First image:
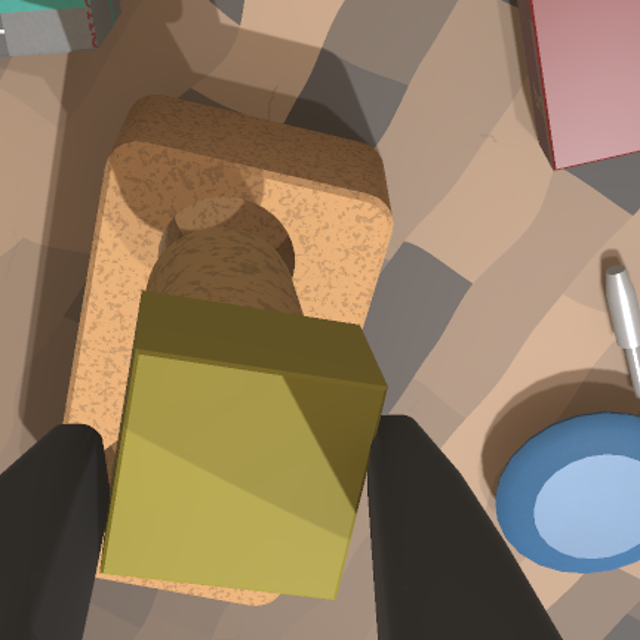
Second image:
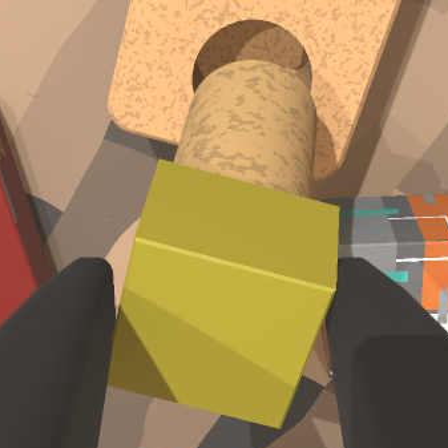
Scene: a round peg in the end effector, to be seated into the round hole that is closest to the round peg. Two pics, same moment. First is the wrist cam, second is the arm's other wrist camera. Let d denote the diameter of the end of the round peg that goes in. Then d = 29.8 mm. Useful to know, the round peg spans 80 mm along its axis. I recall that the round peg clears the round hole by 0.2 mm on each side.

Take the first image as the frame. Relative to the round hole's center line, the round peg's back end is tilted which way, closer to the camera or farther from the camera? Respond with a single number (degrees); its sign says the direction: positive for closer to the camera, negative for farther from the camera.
10
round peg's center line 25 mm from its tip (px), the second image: (242, 175)
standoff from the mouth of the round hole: 23 mm
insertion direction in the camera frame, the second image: [0.00, -0.50, 0.87]
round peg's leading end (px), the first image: (220, 299)
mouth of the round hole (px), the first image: (226, 260)
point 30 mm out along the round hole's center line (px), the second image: (255, 119)
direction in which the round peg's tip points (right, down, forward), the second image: [0.11, -0.62, 0.77]
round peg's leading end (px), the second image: (253, 120)

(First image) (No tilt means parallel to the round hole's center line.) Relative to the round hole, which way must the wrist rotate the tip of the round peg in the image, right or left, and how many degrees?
Right, 5 degrees
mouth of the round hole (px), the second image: (252, 80)
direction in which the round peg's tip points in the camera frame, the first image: [-0.12, -0.36, 0.93]
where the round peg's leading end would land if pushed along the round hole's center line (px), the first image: (227, 250)
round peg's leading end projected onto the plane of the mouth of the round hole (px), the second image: (250, 89)
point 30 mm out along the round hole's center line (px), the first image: (217, 325)

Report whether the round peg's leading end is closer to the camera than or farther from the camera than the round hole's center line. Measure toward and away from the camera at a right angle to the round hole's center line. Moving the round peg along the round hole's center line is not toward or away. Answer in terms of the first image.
closer

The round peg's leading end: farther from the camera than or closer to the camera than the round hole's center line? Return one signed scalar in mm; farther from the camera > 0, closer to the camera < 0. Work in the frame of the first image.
-2
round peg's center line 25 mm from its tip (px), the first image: (225, 342)
